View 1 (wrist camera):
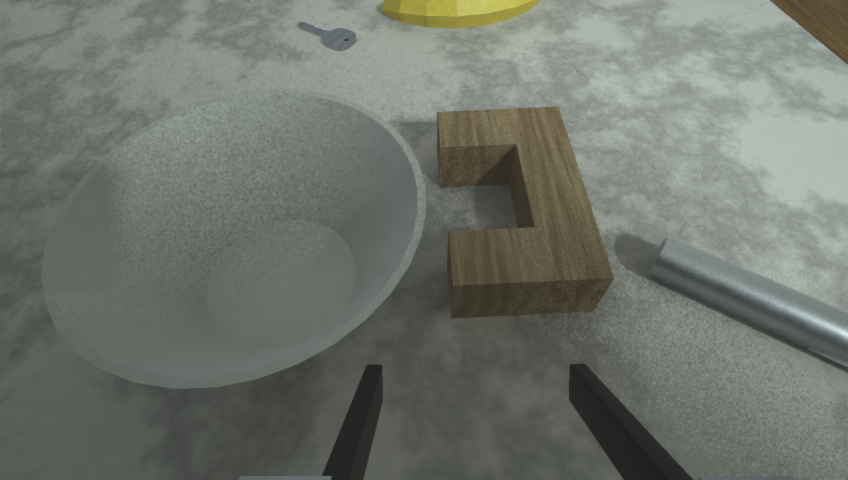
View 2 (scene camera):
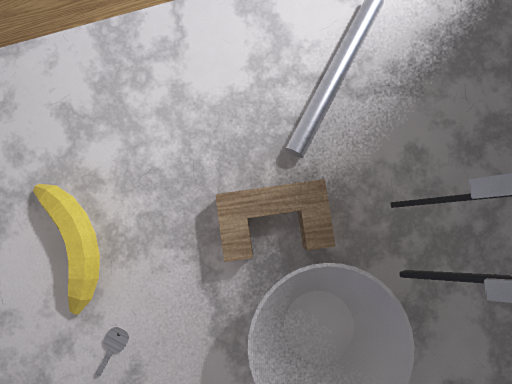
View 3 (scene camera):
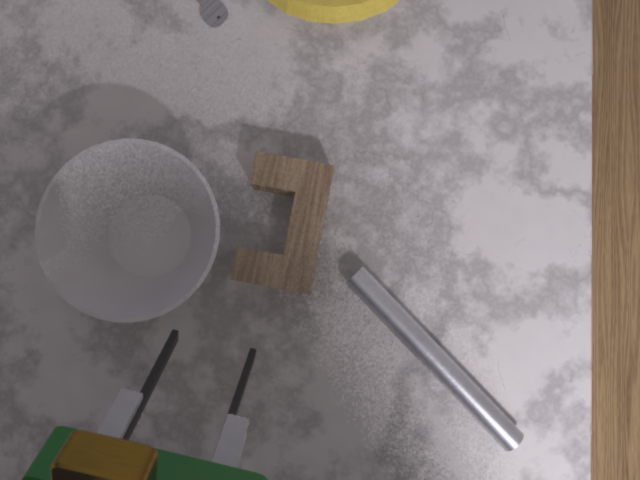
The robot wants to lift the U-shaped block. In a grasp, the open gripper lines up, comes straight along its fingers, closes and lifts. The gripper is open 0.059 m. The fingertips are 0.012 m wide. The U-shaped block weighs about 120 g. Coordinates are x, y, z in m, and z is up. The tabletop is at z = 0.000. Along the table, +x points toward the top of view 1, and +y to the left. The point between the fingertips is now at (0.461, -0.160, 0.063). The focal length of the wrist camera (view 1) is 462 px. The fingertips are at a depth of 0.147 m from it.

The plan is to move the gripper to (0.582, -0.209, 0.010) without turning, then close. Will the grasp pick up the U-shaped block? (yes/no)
yes
